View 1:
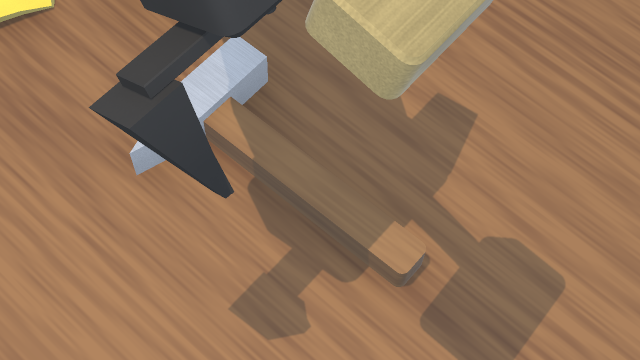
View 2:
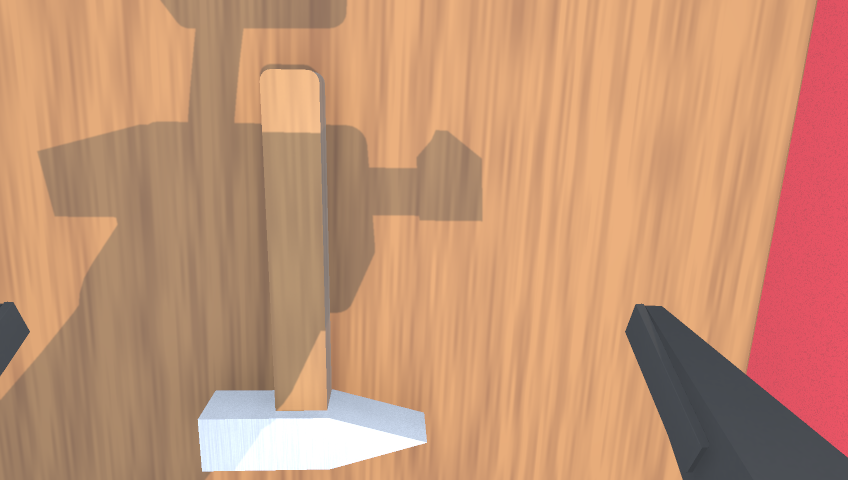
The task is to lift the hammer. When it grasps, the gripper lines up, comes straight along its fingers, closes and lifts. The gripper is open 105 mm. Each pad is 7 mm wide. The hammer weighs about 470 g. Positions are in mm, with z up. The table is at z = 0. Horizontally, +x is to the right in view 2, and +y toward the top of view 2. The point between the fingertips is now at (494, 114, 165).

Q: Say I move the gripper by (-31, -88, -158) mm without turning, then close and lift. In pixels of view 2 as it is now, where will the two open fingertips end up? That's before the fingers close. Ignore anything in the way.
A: (196, 372) and (419, 371)

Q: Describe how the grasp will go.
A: It's held firmly, and lifts cleanly.

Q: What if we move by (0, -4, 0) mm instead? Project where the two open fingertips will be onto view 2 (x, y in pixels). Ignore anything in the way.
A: (26, 335) and (627, 335)

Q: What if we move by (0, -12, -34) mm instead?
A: (123, 313) and (569, 314)

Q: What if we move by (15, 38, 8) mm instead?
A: (54, 82) and (767, 99)

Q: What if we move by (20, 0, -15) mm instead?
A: (176, 283) and (695, 286)

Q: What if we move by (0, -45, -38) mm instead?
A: (145, 429) and (558, 425)
